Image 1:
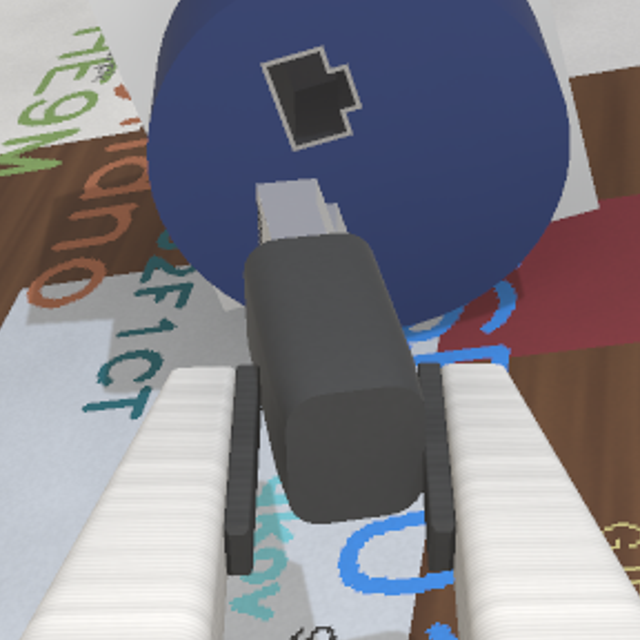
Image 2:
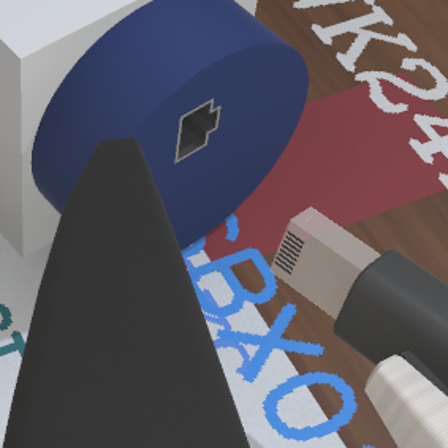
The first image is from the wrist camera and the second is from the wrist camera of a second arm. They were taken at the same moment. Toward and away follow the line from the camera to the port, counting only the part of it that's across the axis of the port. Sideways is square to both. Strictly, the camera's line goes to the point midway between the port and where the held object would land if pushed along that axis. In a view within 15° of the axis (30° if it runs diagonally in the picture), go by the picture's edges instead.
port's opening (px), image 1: (307, 99)
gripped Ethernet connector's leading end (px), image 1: (287, 226)
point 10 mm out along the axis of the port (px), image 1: (309, 138)
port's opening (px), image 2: (193, 131)
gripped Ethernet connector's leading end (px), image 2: (289, 238)
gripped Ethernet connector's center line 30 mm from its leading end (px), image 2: (440, 346)
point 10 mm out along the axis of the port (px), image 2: (230, 164)
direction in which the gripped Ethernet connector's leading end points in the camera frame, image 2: [-0.69, -0.50, 0.52]
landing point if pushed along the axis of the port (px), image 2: (181, 137)
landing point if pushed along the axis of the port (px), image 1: (284, 104)

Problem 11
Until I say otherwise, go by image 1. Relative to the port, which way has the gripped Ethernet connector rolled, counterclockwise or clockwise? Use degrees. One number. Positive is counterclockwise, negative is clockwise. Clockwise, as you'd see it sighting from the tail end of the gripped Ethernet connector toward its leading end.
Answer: -16.6

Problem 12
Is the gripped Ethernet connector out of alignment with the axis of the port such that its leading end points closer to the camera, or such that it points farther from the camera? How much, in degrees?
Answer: farther, 3.1°

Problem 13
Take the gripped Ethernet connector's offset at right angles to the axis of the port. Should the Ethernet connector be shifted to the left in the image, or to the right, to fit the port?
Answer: It should be shifted to the right.

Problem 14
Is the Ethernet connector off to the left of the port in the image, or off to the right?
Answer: It's off to the left.

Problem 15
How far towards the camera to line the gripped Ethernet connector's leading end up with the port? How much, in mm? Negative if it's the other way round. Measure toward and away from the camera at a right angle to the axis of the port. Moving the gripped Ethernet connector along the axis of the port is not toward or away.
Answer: +0.6

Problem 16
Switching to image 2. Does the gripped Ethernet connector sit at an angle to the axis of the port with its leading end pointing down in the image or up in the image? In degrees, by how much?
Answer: down, 7.4°

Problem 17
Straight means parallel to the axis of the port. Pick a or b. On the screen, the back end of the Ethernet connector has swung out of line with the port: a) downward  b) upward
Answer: b

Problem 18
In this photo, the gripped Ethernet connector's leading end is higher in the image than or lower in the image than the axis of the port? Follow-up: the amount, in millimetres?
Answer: lower, 2.4 mm
